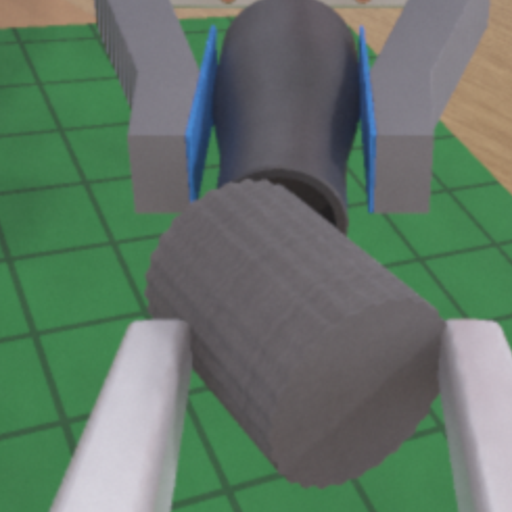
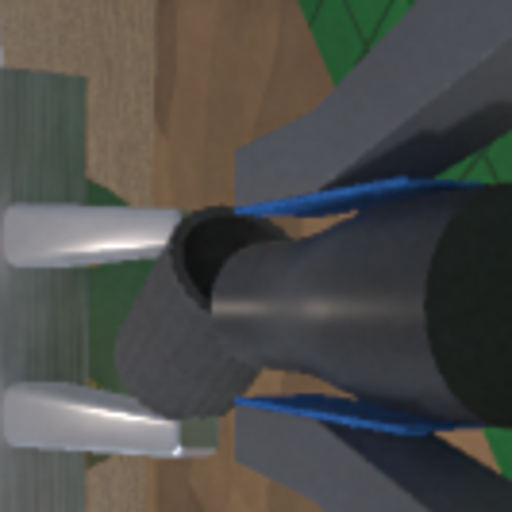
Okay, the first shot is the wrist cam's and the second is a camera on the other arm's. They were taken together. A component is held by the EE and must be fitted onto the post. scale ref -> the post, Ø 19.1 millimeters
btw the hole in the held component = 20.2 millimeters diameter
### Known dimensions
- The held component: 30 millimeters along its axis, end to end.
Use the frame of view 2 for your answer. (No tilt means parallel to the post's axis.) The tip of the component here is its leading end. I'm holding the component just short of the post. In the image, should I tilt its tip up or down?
Down
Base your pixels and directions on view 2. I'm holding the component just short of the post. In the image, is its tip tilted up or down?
Up
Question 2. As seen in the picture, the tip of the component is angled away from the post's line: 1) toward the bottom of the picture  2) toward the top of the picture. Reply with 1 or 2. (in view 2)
2
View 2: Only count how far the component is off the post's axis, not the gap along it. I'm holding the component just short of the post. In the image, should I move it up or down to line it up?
down
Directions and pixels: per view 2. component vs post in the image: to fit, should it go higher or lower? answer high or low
low
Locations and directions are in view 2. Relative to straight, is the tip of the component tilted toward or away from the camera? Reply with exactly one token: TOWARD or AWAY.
AWAY
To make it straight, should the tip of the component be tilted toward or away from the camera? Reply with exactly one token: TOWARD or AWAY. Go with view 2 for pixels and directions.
TOWARD
